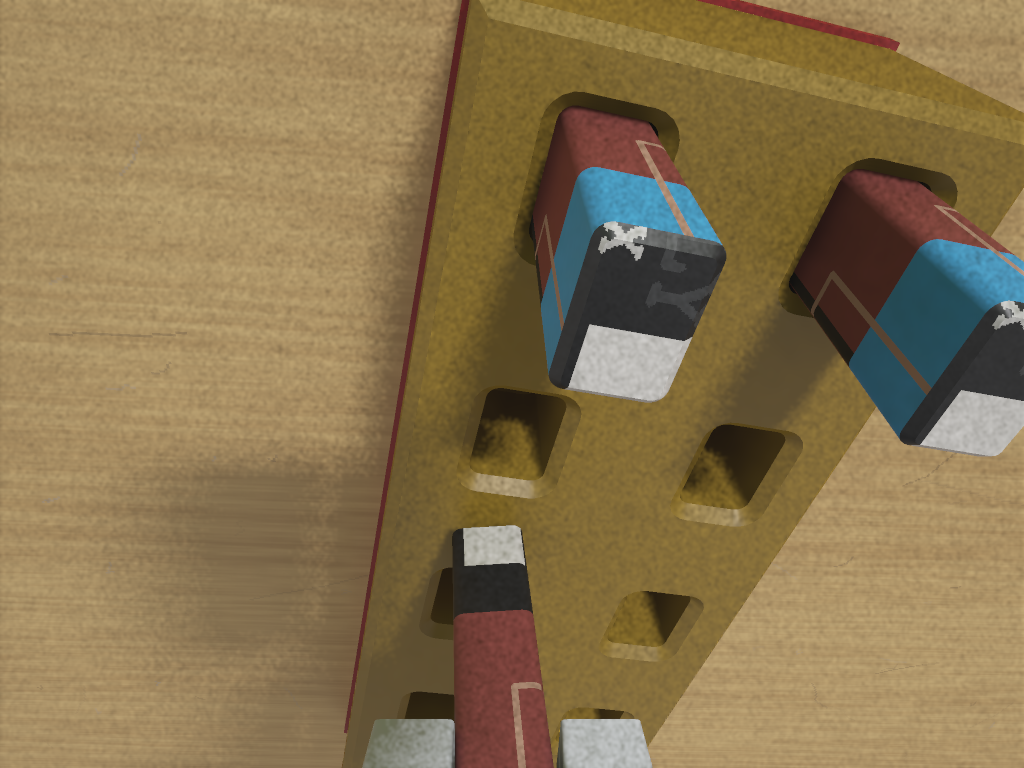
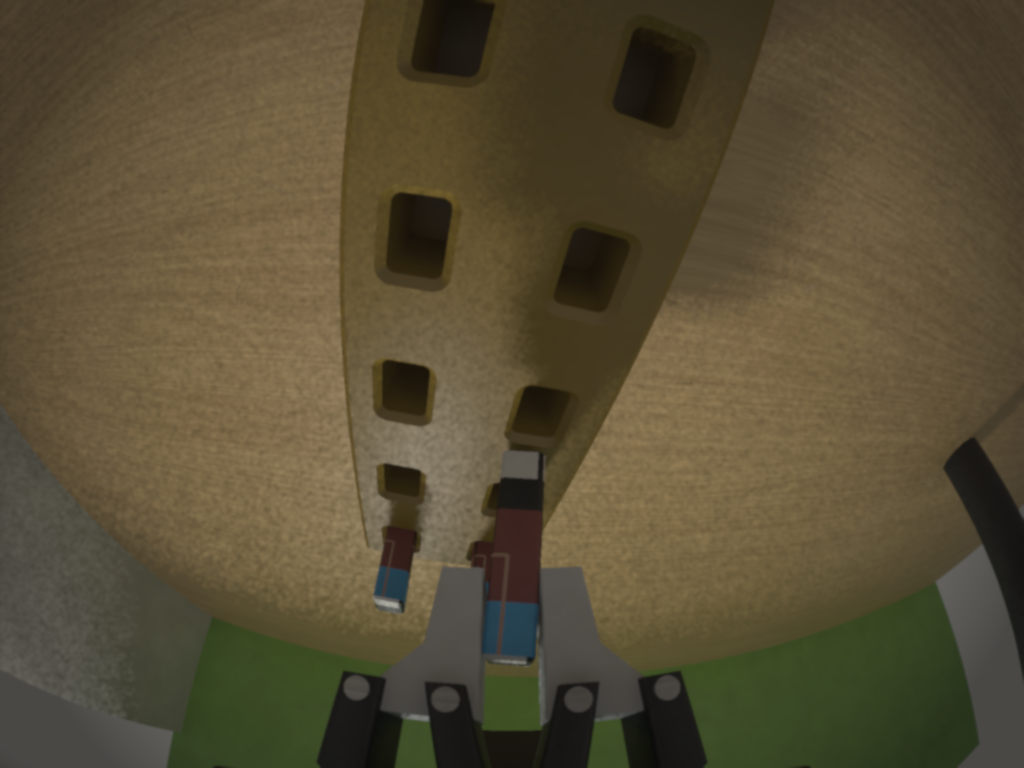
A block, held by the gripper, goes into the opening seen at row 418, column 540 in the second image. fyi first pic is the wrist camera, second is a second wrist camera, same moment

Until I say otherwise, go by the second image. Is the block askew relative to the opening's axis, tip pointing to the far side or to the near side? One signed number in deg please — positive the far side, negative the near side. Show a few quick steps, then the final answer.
If it were straight, the block would be seen about 52° from end-on
It's seen about 58° from end-on
Its rear end leans 58 - 52 = 6° to the far side, so its tip points to the near side
So: -6
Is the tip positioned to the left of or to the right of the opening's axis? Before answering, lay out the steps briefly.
Tip at (523, 465), opening at (540, 418)
Gap along the axis ≈ 2.2 mm
Pushed straight in, it lands at (523, 458)
Its miss has a component of 17.3 px left
Scale that way ≈ 4.2 px/mm
Offset = 17.3 / 4.2 = 4.1 mm
So: Left
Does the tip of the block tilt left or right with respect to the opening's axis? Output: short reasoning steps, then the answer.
Tip at (523, 465)
30 mm back along its center line: (514, 582)
If it were straight, that would be at (523, 578)
The difference has a component of 8.7 px left
At about 4.84 px/mm, that's 8.7 / 4.84 = 1.8 mm
Its rear end leans asin(1.8 / 30) = 3° that way, so its tip points right
So: Right
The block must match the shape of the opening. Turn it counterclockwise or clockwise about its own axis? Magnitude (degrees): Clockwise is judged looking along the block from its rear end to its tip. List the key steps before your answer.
Across its tip, its midline runs from (507, 464) to (540, 466)
Matched to the opening, that would run from (507, 462) to (539, 468)
So it's rolled about 12° counterclockwise
So: Clockwise, 12°
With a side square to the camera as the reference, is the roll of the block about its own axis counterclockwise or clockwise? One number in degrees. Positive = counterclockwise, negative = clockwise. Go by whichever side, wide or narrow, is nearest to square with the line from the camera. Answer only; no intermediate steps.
1
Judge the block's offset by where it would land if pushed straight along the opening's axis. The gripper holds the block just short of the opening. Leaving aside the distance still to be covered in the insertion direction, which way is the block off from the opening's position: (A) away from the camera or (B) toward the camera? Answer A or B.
A
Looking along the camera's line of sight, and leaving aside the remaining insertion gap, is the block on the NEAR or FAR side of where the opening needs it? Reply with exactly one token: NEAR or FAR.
FAR
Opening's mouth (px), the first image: (467, 607)
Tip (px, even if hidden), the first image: (487, 560)
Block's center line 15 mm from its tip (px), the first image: (493, 645)
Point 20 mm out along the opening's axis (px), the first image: (464, 730)
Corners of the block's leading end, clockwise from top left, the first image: (458, 528), (515, 525), (515, 589), (461, 592)
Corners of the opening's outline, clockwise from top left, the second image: (525, 389), (573, 398), (553, 444), (510, 437)
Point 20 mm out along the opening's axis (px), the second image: (543, 492)
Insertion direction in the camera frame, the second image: [0.02, -0.65, 0.76]
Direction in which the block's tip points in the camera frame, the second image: [0.08, -0.72, 0.69]
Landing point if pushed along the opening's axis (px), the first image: (487, 548)
